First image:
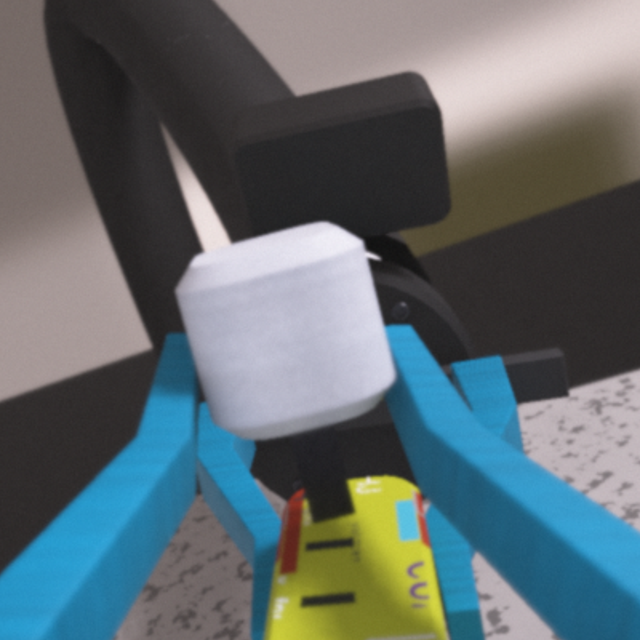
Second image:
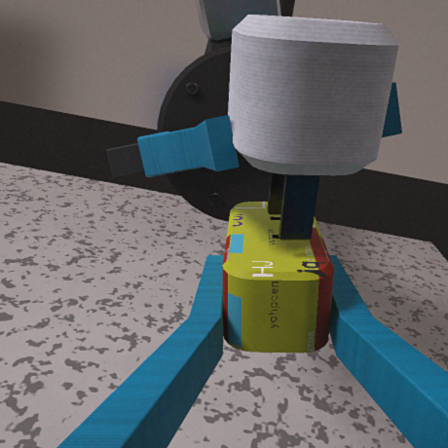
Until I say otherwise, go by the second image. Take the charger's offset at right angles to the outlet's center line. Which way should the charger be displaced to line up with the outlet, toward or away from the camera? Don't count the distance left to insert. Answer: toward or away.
away
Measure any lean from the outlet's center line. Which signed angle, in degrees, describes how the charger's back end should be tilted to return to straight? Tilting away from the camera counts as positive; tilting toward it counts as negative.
+5°
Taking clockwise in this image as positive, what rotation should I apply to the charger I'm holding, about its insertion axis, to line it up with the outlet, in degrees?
+9°
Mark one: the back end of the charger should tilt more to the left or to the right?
left
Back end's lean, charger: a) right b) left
a
